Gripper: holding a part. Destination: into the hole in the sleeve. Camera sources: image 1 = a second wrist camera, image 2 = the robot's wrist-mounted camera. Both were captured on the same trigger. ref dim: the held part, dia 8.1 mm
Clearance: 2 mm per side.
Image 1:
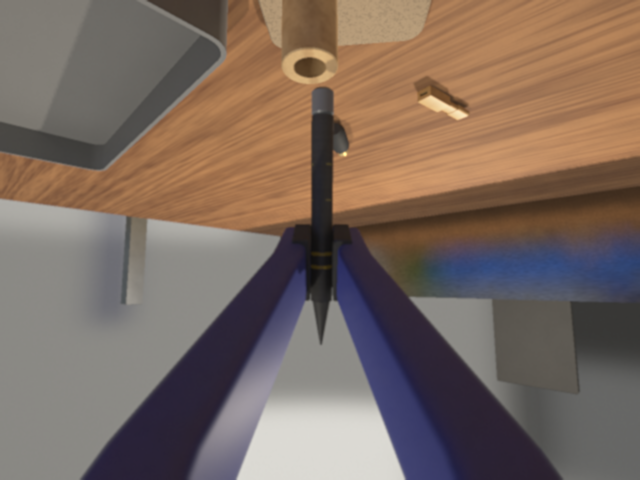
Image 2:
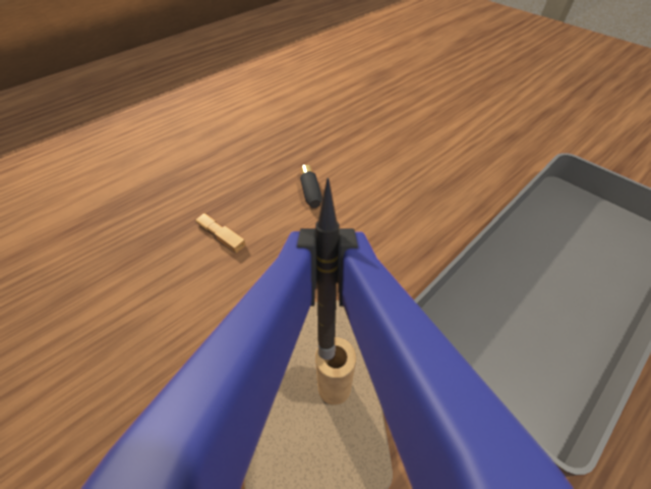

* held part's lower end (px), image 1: (322, 89)
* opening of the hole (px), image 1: (309, 68)
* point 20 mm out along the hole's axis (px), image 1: (309, 120)
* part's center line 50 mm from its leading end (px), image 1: (321, 230)
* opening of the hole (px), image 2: (335, 356)
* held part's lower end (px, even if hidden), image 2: (326, 353)
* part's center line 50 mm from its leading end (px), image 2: (326, 279)
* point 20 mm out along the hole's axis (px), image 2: (336, 341)
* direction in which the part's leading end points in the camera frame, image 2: [0.01, 0.76, 0.65]
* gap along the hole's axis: 10 mm
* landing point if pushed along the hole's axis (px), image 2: (326, 360)
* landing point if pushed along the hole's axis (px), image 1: (322, 64)
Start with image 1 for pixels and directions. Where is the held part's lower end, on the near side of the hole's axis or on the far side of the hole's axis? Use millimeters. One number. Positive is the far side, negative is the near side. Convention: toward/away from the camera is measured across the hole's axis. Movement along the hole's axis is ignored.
-2
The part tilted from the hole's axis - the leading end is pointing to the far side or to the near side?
near side
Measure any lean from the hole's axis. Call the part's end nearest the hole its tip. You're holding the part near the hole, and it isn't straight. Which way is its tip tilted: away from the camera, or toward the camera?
toward
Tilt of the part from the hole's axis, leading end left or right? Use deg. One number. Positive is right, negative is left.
0
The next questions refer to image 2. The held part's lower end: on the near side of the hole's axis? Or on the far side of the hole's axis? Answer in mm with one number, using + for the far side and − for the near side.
-2
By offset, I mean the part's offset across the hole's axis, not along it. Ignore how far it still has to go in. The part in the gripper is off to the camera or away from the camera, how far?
To the camera, 2 mm.
